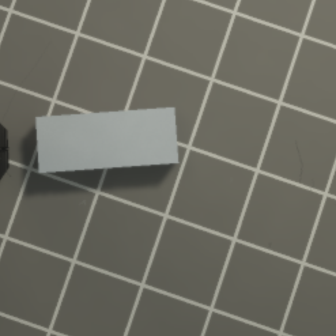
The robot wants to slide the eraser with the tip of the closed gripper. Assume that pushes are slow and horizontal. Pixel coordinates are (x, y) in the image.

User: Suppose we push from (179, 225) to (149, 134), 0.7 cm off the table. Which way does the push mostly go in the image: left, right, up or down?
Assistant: up

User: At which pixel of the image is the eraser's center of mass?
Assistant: (108, 139)

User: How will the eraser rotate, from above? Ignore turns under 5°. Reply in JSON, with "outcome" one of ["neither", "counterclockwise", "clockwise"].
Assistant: {"outcome": "counterclockwise"}
